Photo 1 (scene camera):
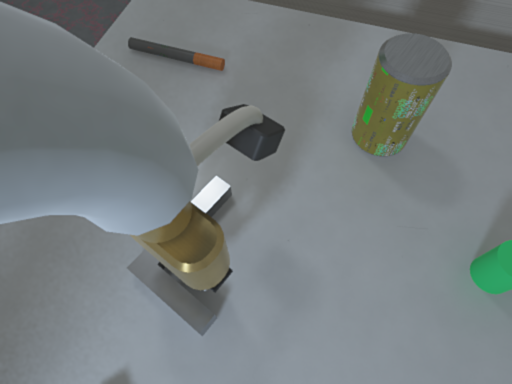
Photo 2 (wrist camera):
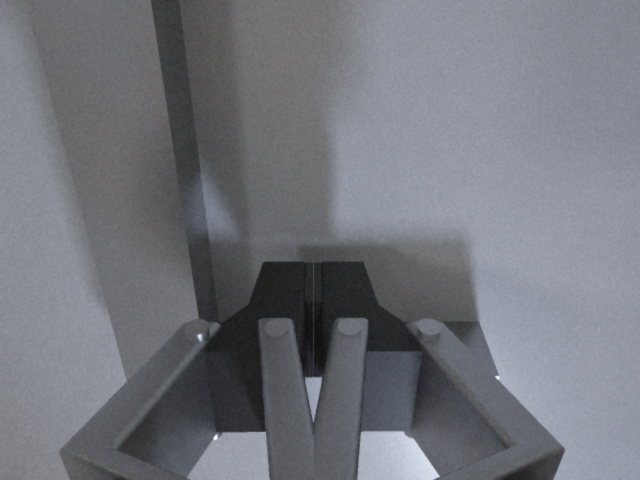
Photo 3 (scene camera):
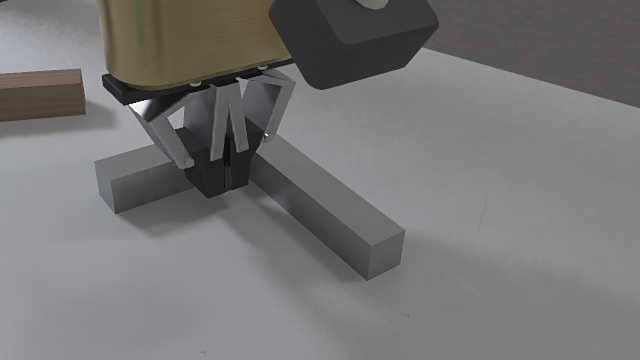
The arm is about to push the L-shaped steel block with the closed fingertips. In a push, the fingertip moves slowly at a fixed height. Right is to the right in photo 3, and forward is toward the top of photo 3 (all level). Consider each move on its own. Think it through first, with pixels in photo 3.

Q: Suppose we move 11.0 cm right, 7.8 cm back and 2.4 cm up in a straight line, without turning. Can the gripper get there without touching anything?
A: Path of the gripper's tip: (216, 180) to (468, 252)
Height above the table: 1.5 cm to 3.8 cm
Nothing is in the way.
Answer: Yes.

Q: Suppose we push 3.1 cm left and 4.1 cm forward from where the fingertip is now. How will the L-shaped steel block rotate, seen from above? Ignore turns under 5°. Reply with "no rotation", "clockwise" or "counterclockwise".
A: Center of mass: (254, 180)
Path: (216, 180) to (170, 137)
Looking along the push, its line passes 2.0 cm left of the center of mass.
Pushing on the left turns it clockwise.
Answer: clockwise
